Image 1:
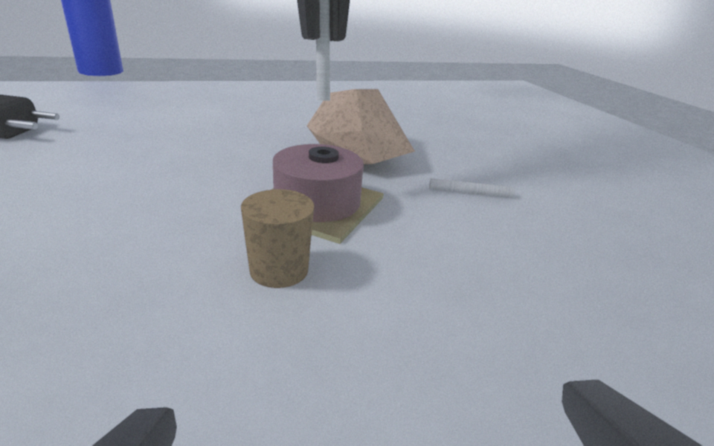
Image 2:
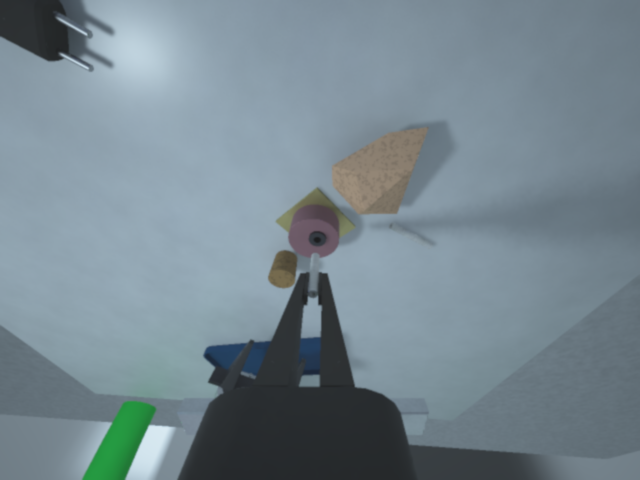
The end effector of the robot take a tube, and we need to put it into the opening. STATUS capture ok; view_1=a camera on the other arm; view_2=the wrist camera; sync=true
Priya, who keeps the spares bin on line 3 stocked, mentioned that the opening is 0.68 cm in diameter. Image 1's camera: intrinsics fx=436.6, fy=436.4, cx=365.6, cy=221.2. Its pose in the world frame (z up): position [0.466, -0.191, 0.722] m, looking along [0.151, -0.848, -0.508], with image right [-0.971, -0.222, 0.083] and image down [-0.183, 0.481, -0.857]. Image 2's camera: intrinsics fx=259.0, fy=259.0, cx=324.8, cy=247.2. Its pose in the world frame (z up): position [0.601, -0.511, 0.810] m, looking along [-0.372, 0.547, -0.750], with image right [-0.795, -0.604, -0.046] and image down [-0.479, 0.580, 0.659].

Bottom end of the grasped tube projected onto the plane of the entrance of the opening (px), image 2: [317, 236]
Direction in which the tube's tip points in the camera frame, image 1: [-0.01, 0.96, 0.28]
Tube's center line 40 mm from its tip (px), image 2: [313, 286]
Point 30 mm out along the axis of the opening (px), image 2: [314, 264]
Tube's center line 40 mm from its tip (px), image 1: [322, 9]
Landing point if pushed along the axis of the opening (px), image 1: [321, 149]
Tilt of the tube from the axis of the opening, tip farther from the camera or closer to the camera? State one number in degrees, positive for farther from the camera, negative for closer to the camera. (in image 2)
15
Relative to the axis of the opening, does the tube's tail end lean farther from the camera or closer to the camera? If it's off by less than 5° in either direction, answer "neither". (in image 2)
Closer
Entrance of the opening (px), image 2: [317, 239]
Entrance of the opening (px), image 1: [323, 151]
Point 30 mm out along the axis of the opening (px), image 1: [325, 91]
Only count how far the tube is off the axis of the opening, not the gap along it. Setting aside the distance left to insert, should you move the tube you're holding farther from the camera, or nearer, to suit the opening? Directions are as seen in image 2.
Farther
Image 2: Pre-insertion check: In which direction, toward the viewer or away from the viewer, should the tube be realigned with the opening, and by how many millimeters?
Away from the viewer, 4 mm
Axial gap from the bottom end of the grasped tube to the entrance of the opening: 25 mm
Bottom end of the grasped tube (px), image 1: [323, 100]
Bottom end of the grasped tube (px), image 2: [315, 256]
